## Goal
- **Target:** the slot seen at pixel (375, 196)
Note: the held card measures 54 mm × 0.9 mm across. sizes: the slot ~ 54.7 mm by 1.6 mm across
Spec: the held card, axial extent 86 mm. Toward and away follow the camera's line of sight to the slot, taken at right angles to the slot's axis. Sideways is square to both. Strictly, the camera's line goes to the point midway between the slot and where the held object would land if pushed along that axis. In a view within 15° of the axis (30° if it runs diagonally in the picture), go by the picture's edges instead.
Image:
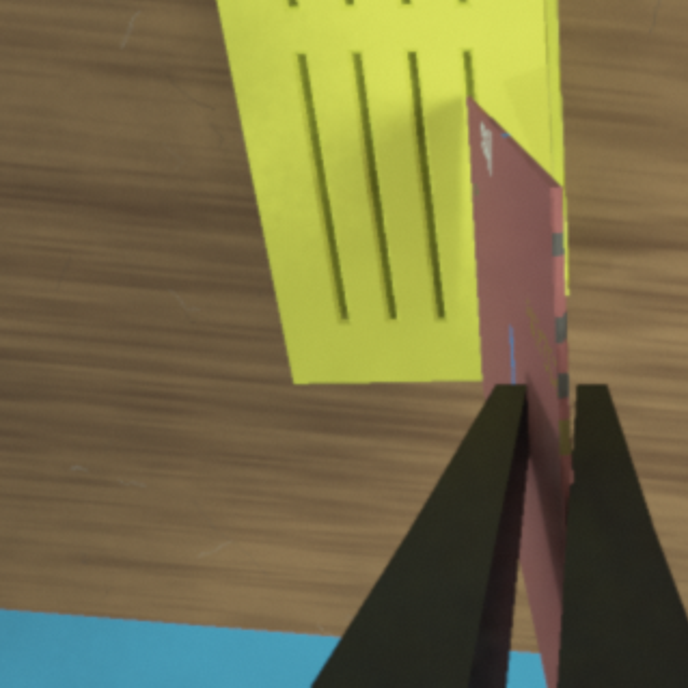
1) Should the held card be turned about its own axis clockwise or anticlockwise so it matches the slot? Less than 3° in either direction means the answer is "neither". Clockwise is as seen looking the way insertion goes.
neither

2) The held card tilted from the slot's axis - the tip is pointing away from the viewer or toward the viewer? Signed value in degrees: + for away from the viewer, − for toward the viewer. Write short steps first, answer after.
Tip at (476, 244)
50 mm back along its center line: (511, 349)
If it were straight, that would be at (417, 425)
The difference has a component of 95.3 px toward the viewer
At about 6.85 px/mm, that's 95.3 / 6.85 = 13.9 mm
Its rear end leans asin(13.9 / 50) = 16° that way, so its tip points away from the viewer
Answer: 16

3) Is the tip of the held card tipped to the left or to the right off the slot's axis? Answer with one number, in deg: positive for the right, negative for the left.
-7

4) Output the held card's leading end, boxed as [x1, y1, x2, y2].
[466, 103, 486, 376]

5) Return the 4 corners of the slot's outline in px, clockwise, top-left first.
(351, 57), (360, 57), (396, 317), (388, 317)

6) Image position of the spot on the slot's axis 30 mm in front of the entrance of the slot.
(323, 272)

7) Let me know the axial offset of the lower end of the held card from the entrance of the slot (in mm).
8.8 mm

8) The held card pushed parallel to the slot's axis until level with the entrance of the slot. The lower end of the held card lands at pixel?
(483, 224)
